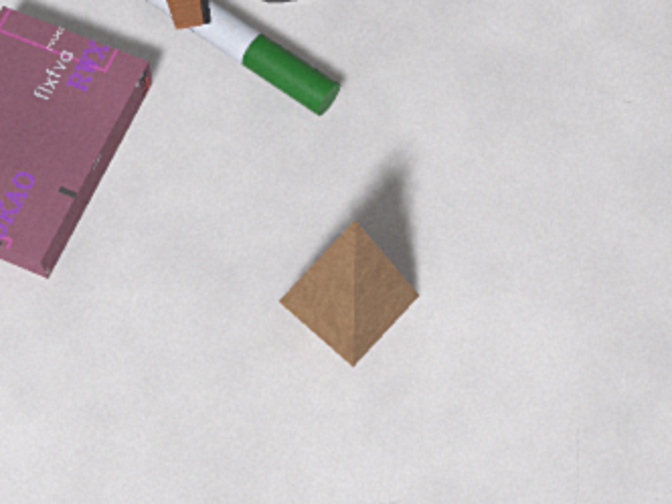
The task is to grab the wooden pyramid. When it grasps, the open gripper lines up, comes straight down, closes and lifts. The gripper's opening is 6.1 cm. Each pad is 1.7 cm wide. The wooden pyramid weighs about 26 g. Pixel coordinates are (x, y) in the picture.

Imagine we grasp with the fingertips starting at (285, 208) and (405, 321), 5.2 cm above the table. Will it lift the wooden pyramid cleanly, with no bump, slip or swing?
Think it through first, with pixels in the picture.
Way in: clear.
The fingers overlap it by 2.7 cm from their tips.
Width at the pads: 1.4 cm
Once gripped, the pads press on it about 15° from head-on.
Weight: about 26 g
Center of mass: (350, 280), 0.2 cm horizontally from the middle of where it's gripped
The pads can hold that.
Answer: Yes
